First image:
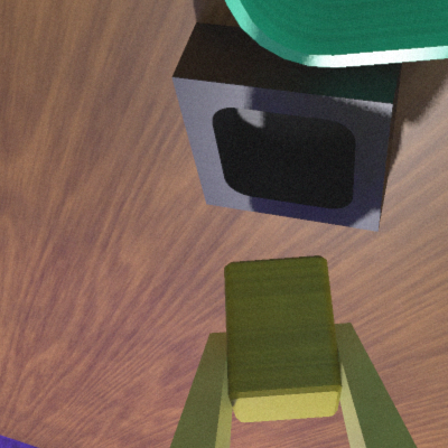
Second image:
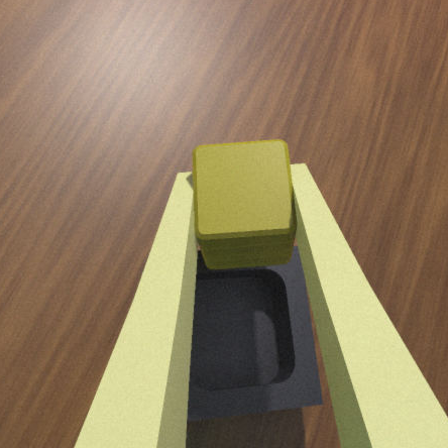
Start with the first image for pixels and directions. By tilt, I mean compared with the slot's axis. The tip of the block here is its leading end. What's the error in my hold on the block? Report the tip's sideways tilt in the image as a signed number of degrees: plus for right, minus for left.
-18°

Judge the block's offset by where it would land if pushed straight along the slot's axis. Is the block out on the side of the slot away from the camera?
Yes

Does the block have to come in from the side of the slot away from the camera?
Yes

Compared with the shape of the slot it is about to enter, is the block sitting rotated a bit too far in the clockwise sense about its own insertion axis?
Yes

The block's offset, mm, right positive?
5 mm
